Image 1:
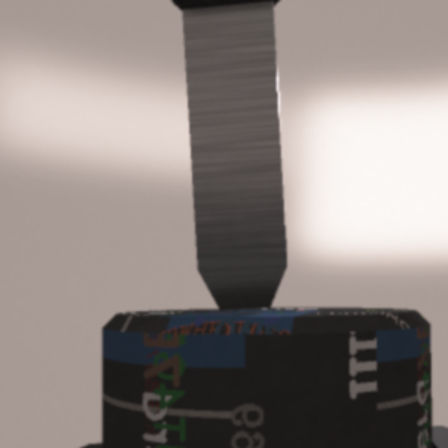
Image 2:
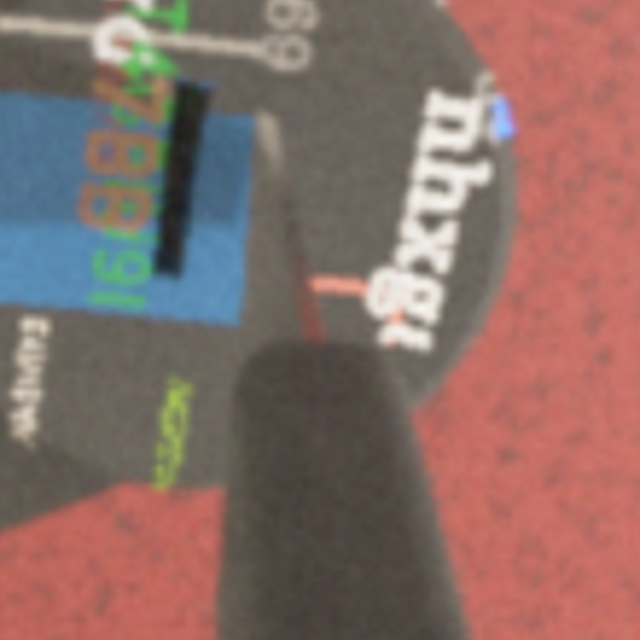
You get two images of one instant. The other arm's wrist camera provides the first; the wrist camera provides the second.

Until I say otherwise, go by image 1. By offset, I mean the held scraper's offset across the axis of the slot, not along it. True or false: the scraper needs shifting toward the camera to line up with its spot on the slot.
True
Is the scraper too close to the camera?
No.
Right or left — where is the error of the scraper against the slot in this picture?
Right
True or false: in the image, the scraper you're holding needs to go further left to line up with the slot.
True
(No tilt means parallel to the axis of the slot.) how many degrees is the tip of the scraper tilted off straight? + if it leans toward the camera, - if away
-3°
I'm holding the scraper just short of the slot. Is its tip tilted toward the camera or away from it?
Away from the camera.
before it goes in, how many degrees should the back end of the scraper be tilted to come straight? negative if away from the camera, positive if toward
-3°
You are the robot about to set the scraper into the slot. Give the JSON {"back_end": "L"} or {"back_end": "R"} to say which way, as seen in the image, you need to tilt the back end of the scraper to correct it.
{"back_end": "R"}
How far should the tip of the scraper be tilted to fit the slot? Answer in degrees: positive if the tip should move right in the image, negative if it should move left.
-3°
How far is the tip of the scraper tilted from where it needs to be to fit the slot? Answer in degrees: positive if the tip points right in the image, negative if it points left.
+3°
